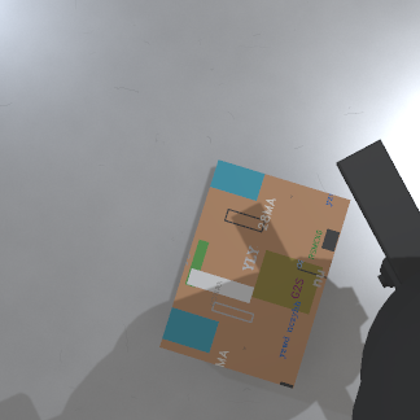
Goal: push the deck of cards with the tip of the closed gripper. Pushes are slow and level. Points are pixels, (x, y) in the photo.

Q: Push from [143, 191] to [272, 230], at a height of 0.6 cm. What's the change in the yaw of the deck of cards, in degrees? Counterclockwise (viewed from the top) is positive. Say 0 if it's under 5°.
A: -33
